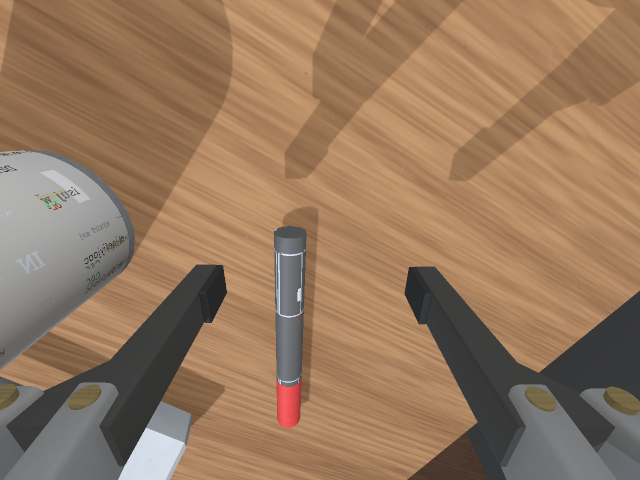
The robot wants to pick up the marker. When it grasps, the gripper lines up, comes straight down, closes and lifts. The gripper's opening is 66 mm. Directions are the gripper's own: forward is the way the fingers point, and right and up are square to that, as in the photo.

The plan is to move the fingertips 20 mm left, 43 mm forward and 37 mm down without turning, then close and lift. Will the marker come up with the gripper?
Yes
